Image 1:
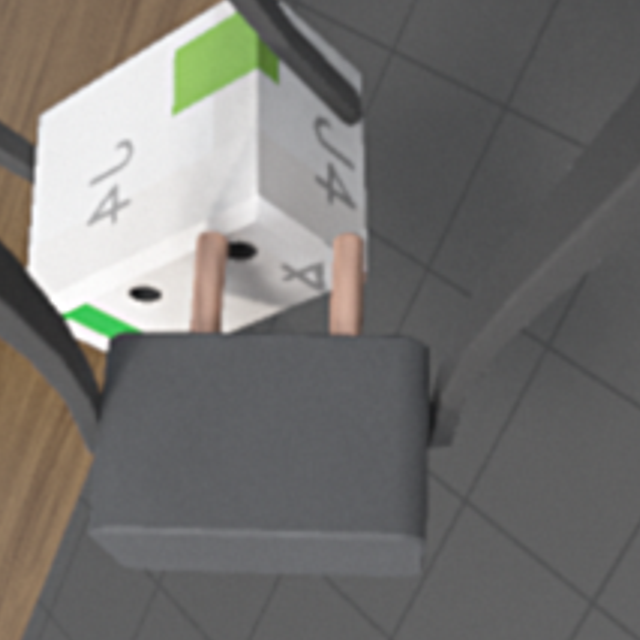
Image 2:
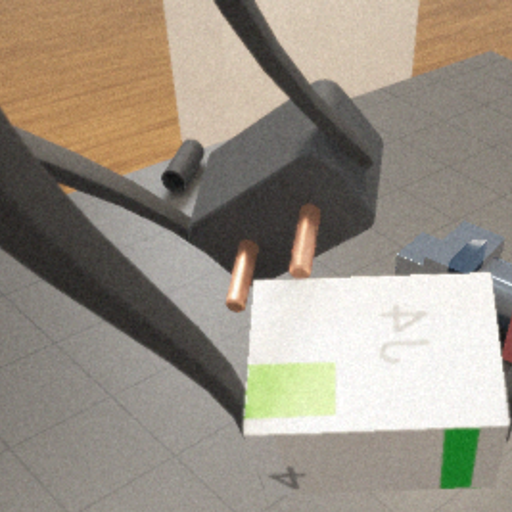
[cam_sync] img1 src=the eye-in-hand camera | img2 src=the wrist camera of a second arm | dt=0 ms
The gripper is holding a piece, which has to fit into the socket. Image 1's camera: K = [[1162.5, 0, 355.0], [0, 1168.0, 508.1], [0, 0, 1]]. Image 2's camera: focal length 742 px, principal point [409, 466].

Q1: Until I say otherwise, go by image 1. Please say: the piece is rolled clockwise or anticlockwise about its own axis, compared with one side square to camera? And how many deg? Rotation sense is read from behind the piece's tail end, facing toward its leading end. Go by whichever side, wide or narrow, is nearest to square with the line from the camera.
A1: Anticlockwise, 7°
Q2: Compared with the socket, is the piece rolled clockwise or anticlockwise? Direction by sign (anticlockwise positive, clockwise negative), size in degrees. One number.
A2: -35
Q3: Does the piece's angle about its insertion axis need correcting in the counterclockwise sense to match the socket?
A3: Yes.
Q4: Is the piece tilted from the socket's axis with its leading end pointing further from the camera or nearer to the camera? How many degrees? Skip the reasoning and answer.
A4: Nearer, 5°
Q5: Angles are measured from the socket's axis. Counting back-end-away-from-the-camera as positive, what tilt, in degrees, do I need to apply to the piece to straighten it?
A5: -5 degrees
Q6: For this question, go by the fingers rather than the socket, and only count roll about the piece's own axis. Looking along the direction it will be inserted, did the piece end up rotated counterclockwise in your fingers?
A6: Yes
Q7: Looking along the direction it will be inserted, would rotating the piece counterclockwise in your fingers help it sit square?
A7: No
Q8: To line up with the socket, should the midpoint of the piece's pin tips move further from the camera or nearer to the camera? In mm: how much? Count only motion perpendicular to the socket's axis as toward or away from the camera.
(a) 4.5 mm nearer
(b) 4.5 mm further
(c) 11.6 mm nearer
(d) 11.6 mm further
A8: d
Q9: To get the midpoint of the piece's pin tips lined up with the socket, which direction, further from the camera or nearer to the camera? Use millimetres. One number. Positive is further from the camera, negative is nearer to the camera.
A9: 11.6
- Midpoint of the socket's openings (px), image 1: [190, 273]
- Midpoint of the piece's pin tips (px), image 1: [280, 237]
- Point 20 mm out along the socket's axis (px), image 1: [187, 398]
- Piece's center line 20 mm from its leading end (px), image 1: [273, 374]
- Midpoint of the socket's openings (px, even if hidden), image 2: [347, 291]
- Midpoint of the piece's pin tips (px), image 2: [266, 291]
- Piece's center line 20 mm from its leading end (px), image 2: [279, 224]
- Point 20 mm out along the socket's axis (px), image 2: [347, 223]
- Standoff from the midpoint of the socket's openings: 0.9 mm
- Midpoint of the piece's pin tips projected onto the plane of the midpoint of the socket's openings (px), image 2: [266, 294]
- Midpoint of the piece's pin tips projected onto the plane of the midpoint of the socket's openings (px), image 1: [280, 231]
